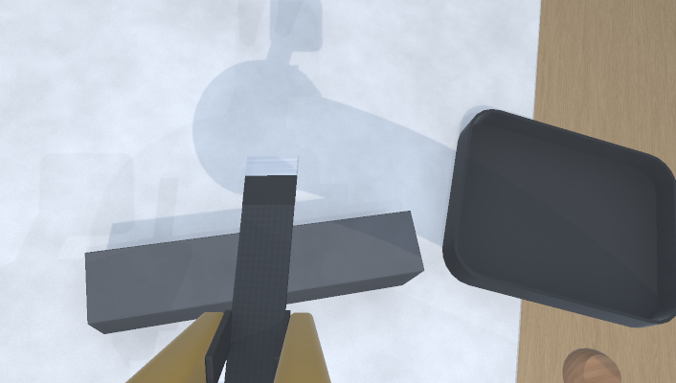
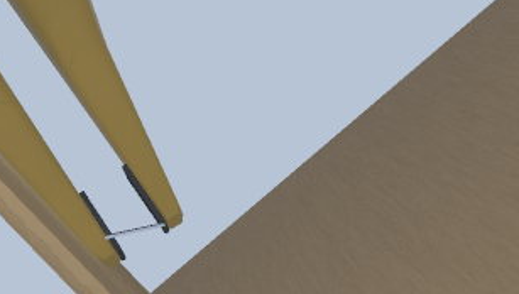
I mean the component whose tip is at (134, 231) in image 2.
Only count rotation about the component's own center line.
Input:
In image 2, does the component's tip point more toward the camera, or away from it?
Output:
toward
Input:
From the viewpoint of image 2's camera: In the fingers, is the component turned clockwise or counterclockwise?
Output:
clockwise
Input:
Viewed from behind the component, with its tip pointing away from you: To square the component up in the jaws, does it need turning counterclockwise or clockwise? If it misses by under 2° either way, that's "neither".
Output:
clockwise
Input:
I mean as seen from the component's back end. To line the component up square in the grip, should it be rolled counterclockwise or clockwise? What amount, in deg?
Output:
clockwise, 20°
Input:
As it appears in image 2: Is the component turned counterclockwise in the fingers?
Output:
no
